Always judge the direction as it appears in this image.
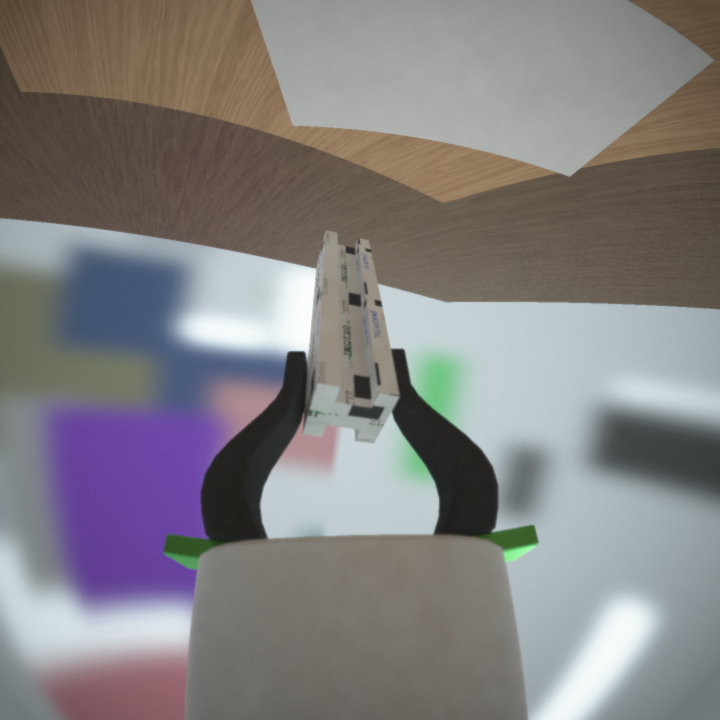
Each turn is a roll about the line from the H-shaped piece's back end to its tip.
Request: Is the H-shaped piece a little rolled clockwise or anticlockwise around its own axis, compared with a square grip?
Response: clockwise
